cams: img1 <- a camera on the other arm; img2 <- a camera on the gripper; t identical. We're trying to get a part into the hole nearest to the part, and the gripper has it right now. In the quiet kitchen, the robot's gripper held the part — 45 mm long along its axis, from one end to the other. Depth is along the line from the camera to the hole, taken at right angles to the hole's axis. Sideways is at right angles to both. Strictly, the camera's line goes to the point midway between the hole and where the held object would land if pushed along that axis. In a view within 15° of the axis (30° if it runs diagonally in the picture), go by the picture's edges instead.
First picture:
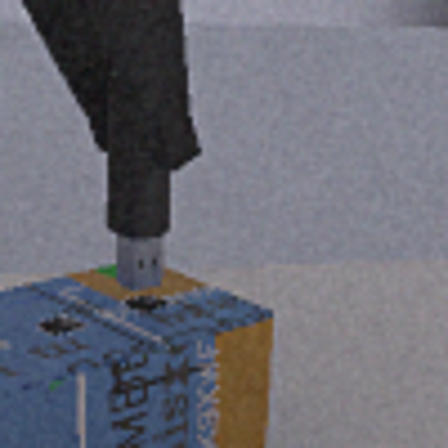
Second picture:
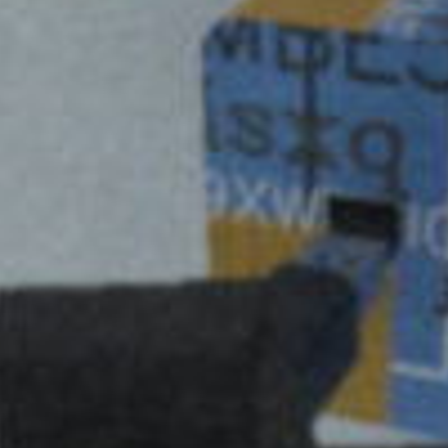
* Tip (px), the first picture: (137, 284)
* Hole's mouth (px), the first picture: (145, 303)
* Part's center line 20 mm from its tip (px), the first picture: (138, 194)
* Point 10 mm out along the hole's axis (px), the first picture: (146, 259)
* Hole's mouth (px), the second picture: (361, 230)
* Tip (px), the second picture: (353, 266)
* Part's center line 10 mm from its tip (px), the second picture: (321, 307)
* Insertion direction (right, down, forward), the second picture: [0.38, -0.50, 0.78]
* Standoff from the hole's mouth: 4 mm
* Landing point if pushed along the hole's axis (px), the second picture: (363, 252)
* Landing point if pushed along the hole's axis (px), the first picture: (137, 300)
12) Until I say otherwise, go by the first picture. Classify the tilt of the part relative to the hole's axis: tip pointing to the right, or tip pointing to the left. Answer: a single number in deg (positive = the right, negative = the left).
0
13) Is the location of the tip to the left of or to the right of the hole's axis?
Left
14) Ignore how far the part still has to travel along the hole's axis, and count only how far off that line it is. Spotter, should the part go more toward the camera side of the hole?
Yes
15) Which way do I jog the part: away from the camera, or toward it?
toward
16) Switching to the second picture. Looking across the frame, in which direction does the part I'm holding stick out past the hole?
To the right.
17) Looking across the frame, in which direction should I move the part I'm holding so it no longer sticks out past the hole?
To the left.
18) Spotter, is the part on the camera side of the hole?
No
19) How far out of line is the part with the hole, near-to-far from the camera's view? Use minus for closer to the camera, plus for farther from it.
+2 mm
